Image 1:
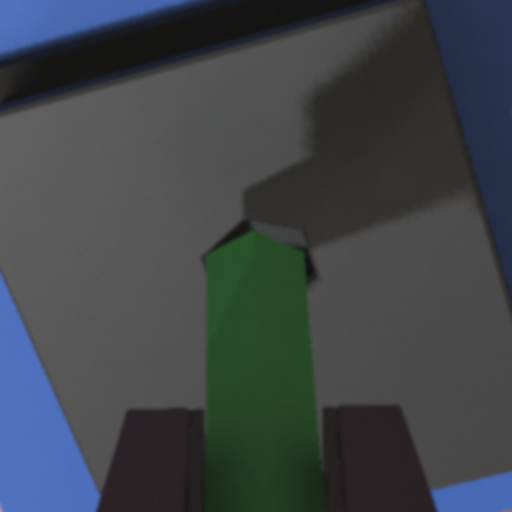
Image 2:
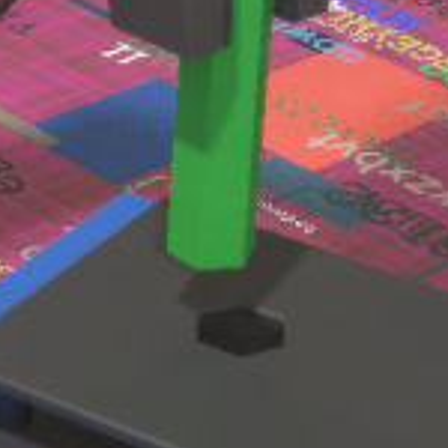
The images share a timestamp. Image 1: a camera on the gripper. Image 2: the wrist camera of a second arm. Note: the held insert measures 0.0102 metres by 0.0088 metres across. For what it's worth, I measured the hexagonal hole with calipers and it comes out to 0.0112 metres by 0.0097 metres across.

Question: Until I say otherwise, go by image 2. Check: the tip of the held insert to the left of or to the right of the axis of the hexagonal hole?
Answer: Left
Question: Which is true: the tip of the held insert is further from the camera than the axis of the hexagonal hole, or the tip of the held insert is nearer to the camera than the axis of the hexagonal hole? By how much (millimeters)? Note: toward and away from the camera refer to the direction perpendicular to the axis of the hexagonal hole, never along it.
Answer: 2.9 mm further
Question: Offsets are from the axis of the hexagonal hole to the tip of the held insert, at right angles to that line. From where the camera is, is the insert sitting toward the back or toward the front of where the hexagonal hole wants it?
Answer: back
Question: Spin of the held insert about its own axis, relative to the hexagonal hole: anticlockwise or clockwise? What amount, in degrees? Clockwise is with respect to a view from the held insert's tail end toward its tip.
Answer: 16 degrees clockwise
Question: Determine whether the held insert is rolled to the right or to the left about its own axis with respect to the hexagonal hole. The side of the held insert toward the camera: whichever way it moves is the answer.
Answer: Left
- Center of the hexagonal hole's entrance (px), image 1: (261, 268)
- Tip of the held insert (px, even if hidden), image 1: (255, 273)
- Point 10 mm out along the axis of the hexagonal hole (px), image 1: (264, 331)
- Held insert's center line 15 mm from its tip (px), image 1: (259, 377)
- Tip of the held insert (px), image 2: (210, 252)
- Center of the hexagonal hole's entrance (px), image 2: (240, 328)
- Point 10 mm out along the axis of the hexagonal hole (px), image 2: (246, 251)
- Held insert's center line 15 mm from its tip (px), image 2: (219, 133)
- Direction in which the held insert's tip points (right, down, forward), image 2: [-0.07, 0.92, 0.39]
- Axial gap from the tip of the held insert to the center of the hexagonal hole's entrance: 7.8 mm
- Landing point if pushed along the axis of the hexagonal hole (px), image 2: (206, 312)
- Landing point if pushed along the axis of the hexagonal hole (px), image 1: (253, 225)
